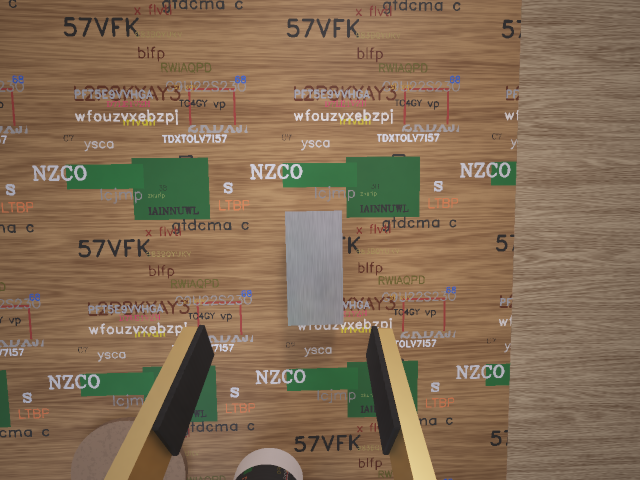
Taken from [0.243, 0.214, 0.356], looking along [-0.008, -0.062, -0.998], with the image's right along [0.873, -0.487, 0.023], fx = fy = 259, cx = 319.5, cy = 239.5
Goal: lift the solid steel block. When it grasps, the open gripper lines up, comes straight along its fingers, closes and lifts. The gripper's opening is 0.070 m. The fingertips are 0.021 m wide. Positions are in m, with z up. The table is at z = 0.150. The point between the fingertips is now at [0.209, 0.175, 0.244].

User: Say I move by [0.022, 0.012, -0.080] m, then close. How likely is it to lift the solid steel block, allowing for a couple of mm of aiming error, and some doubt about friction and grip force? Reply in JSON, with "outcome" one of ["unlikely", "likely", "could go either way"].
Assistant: {"outcome": "likely"}

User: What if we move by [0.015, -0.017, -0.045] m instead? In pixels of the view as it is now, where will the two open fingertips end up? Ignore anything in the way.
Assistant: [274, 318] and [387, 319]

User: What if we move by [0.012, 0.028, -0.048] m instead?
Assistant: [234, 258] and [347, 259]

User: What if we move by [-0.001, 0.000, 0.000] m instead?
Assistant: [207, 341] and [365, 342]

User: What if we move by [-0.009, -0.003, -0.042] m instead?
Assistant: [226, 320] and [342, 321]

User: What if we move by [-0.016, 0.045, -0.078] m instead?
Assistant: [202, 250] and [298, 252]

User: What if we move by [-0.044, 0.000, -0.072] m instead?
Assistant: [197, 325] and [294, 326]

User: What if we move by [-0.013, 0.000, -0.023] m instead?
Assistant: [206, 332] and [338, 333]

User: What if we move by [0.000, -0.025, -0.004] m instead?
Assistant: [241, 383] and [392, 383]
